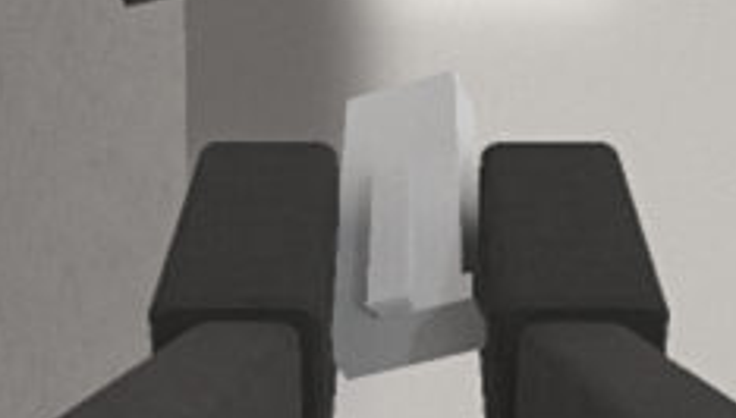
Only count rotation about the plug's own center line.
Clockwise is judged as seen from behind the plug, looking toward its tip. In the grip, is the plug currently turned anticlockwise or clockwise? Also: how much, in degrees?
21 degrees anticlockwise
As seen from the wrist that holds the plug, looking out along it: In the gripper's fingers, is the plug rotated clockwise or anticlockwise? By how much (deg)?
21 degrees anticlockwise
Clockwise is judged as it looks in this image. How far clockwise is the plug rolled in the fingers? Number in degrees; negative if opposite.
-21
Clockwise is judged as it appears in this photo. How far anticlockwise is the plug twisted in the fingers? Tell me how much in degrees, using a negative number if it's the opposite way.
21
